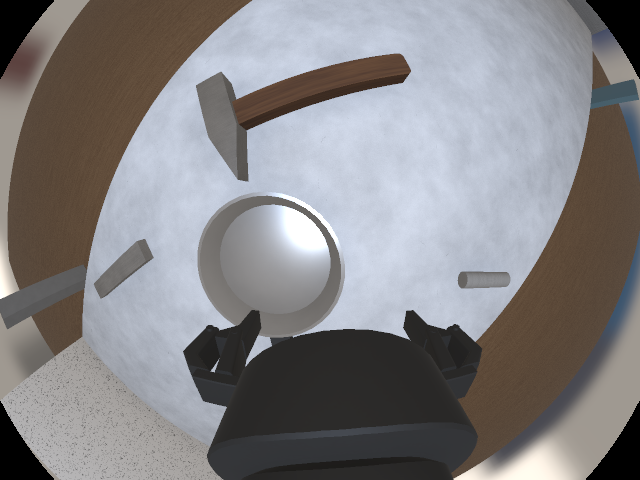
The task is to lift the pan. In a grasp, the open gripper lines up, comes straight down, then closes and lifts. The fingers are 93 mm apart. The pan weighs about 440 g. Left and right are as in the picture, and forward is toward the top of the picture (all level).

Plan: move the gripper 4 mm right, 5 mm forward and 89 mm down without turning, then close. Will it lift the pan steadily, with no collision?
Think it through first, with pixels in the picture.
Open fingertips: (287, 269) and (379, 269)
Their height above the table: 16 mm
Way in: clear.
The fingers overlap it by 18 mm from their tips.
Width at the pads: 9 mm
Once gripped, the pads press on it about 10° from head-on.
Weight: about 440 g
Center of mass: (272, 272), 68 mm horizontally from the middle of where it's gripped
That's more twist than the pads can resist.
Answer: No.

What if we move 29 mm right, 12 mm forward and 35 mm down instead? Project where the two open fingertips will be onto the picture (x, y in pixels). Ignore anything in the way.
(308, 283) and (425, 281)

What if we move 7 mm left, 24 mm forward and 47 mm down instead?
(265, 262) and (381, 263)

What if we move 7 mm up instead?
(257, 325) and (407, 324)

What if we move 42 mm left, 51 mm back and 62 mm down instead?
(241, 328) and (334, 333)

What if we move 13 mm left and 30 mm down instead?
(254, 299) and (376, 301)

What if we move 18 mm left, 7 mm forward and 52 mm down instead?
(255, 279) and (365, 281)

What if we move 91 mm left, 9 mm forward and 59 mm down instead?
(188, 271) and (279, 276)
